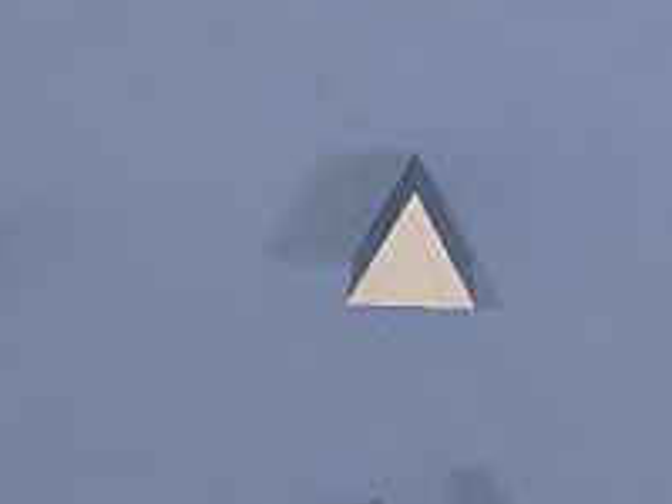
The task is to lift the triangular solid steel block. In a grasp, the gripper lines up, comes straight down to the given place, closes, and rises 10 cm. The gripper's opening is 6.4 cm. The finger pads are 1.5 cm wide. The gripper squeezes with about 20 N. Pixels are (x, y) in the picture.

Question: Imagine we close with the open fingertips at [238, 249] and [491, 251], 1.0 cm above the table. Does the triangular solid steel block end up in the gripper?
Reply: Yes
